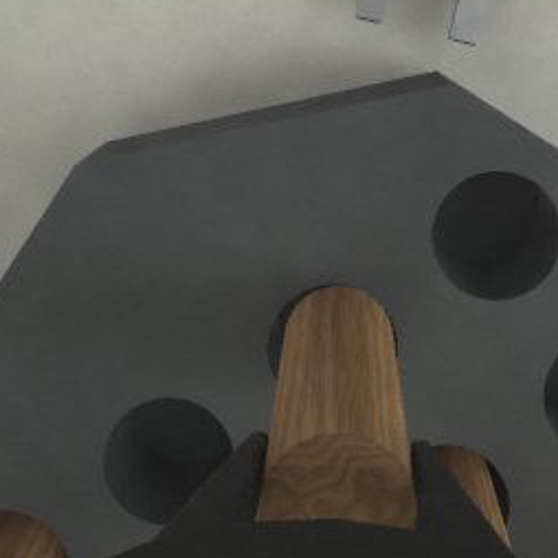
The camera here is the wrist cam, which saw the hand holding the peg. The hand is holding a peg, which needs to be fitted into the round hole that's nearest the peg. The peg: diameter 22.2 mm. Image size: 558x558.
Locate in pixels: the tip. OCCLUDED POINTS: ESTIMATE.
[338, 339]

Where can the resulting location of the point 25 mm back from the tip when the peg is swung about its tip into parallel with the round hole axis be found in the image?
[338, 407]

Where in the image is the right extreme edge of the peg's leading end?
[392, 339]

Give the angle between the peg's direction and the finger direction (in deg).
5

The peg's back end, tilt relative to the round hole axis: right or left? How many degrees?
0 degrees

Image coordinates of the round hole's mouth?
[332, 348]

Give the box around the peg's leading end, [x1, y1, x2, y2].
[284, 286, 392, 392]

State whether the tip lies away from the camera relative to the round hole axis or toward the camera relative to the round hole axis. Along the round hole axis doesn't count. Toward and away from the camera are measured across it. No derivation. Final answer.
Toward

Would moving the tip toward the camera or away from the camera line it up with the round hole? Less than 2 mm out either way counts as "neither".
Away

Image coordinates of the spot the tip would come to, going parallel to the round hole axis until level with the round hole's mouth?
[338, 328]

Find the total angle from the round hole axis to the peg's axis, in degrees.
0
